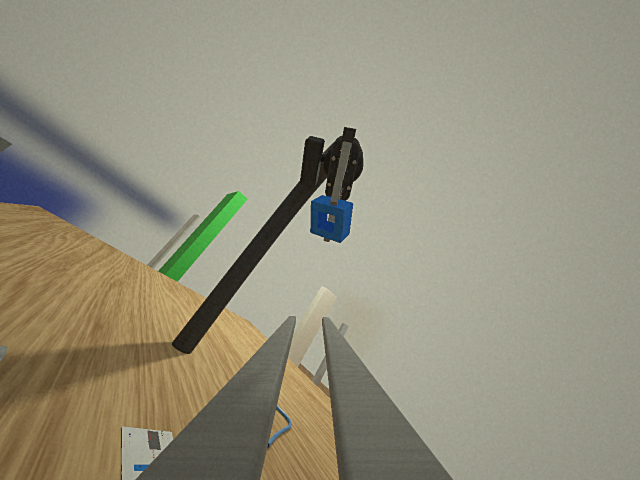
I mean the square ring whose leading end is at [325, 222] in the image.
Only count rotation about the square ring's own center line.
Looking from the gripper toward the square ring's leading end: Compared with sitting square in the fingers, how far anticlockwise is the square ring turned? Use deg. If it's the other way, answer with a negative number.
-7

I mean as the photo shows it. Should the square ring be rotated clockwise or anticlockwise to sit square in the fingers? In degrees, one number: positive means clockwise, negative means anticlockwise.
7

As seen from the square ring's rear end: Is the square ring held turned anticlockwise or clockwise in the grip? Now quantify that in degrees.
clockwise, 7°
